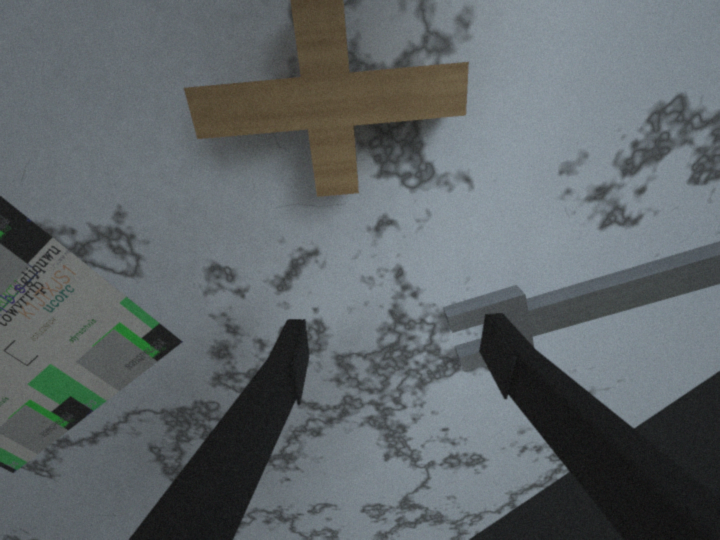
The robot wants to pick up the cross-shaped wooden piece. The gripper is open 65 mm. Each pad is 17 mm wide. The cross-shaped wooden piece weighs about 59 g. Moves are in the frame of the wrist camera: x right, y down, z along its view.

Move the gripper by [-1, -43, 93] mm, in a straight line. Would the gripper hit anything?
Yes.
